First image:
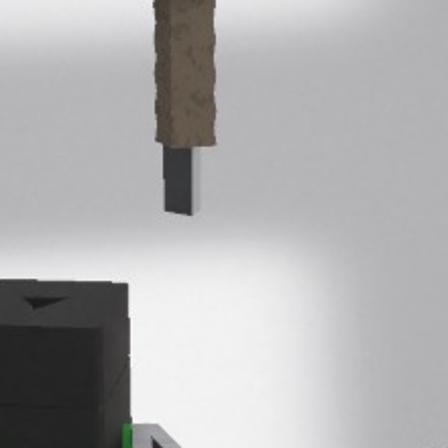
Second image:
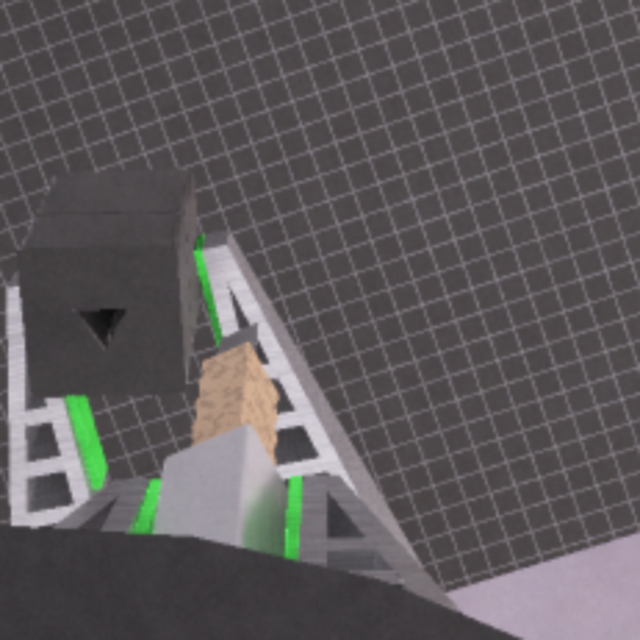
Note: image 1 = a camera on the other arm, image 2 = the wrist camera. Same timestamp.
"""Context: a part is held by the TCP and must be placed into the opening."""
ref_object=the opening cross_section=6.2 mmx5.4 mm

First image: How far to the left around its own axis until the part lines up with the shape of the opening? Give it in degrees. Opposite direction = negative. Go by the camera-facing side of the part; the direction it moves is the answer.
24
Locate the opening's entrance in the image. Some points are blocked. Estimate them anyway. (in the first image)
(41, 301)
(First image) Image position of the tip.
(185, 212)
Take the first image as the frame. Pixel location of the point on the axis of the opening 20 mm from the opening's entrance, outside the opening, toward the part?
(36, 150)
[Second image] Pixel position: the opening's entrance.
(102, 322)
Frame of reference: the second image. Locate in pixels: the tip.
(244, 339)
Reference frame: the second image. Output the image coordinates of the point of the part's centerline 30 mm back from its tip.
(229, 489)
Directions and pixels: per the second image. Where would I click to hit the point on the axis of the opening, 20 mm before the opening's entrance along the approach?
(76, 407)
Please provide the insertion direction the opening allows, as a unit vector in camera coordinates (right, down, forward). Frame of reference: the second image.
[-0.02, -0.34, 0.94]
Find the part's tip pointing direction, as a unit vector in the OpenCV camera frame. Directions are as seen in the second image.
[-0.02, -0.34, 0.94]
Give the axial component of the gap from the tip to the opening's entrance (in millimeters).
11 mm
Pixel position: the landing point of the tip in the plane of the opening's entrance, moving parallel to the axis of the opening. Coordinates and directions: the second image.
(249, 294)
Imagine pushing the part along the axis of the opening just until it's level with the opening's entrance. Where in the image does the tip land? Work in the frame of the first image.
(186, 297)
